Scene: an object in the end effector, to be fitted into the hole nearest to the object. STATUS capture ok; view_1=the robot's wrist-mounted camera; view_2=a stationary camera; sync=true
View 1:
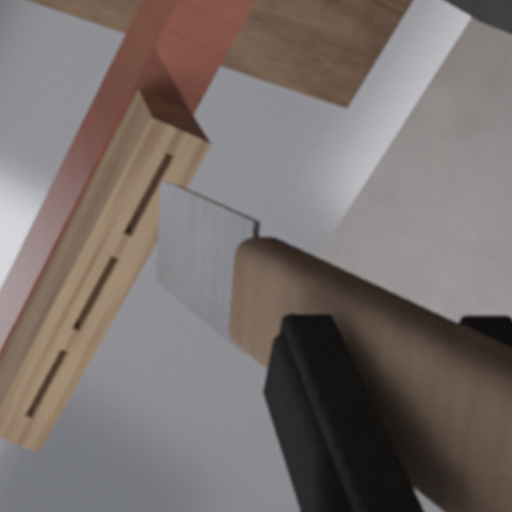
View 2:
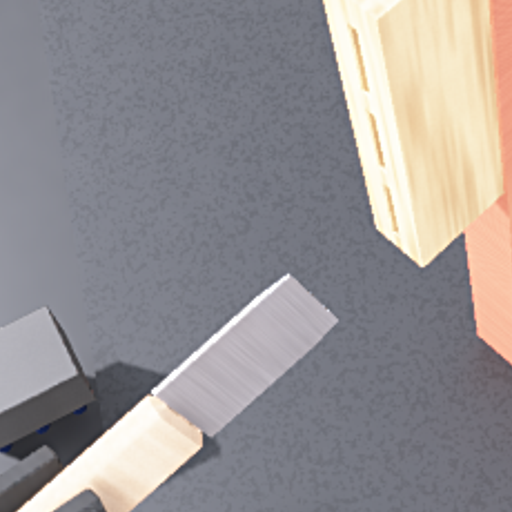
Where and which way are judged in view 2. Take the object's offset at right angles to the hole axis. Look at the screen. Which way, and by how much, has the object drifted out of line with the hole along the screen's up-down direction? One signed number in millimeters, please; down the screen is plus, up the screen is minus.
+3 mm
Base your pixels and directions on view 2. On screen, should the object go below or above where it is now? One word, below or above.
above
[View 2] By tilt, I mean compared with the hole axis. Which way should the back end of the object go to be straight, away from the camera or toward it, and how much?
Toward the camera, 17 degrees.
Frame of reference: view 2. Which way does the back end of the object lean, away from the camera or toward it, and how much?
Away from the camera, 17 degrees.
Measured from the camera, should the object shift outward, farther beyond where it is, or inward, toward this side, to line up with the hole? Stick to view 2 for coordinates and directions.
Inward
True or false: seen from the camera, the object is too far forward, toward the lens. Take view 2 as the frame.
False
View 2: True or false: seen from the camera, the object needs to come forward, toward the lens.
True
